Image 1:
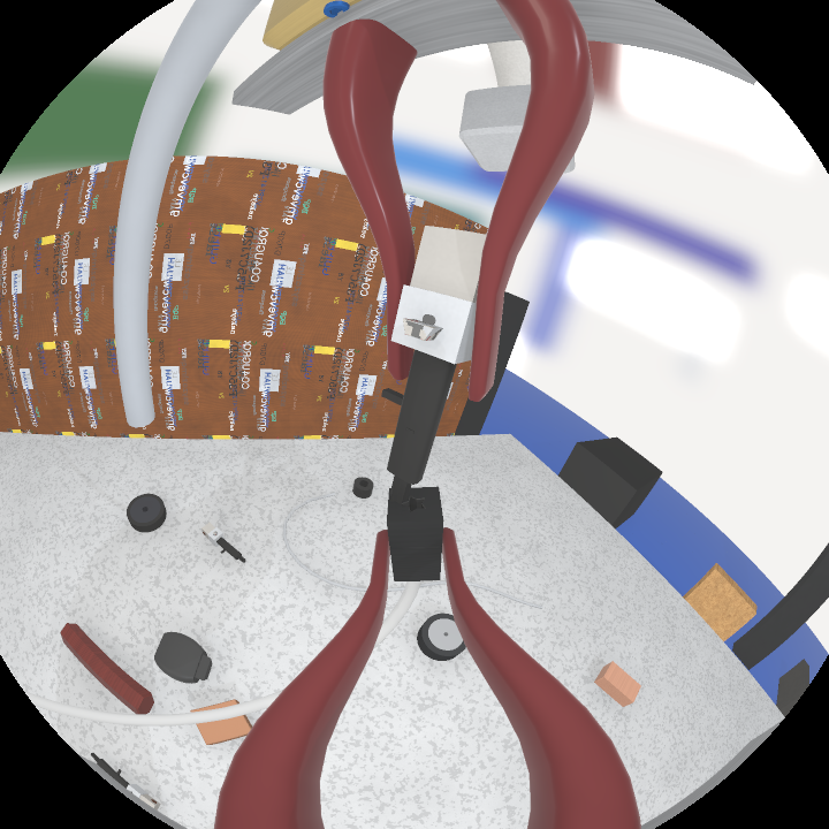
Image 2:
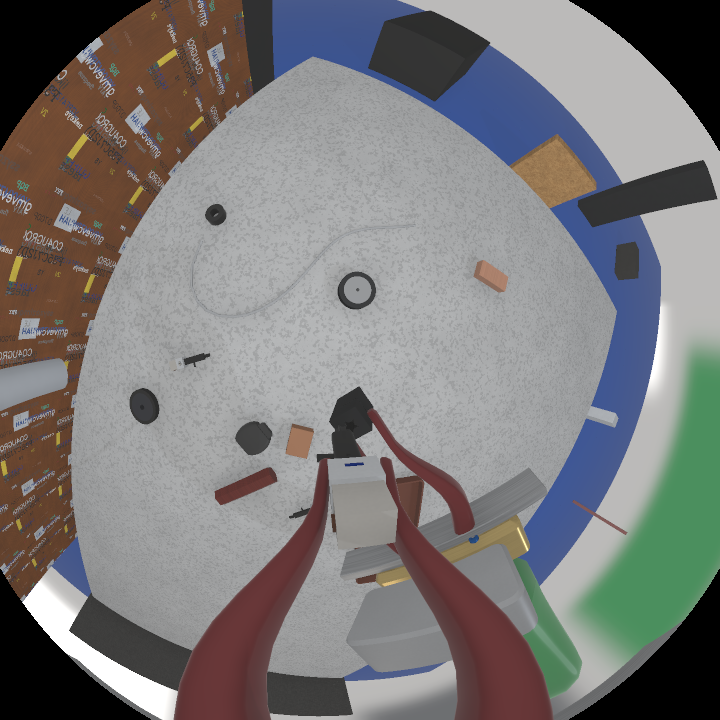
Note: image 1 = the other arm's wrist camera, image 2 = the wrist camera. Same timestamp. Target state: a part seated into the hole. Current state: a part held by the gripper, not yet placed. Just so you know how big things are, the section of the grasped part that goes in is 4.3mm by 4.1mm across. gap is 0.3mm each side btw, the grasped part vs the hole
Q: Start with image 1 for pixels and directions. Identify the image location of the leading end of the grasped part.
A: [397, 498]

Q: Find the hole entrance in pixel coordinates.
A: [414, 503]

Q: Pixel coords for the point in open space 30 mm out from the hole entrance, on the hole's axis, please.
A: [410, 376]

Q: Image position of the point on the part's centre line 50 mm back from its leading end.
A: [458, 269]

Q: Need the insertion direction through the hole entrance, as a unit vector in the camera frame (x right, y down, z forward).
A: [0.02, 0.91, 0.41]

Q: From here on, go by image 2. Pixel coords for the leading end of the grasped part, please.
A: [340, 429]

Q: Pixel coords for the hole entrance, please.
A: [350, 426]

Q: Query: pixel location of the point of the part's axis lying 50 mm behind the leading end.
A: [362, 512]

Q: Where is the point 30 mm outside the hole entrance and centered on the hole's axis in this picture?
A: [340, 475]

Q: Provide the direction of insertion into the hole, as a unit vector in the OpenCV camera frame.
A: [0.06, -0.23, 0.97]

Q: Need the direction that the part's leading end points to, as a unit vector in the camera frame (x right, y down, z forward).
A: [-0.16, -0.10, 0.98]

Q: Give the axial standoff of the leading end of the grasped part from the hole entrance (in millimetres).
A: 0.7 mm

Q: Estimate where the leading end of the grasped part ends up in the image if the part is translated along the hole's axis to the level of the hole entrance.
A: [340, 428]

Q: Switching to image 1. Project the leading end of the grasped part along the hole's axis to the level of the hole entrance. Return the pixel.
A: [397, 500]

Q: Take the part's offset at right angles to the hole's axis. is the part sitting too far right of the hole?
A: no

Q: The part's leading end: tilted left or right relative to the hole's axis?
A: Left

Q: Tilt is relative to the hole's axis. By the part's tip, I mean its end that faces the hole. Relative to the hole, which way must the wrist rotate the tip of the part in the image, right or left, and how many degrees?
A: Right, 15 degrees

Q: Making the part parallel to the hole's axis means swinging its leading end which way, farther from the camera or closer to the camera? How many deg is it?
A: Closer, 1 deg

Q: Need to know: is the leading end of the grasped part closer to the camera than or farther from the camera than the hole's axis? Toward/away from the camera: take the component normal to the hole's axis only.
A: Farther

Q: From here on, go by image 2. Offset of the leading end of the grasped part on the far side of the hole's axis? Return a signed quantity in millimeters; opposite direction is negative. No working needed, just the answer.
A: 2.0
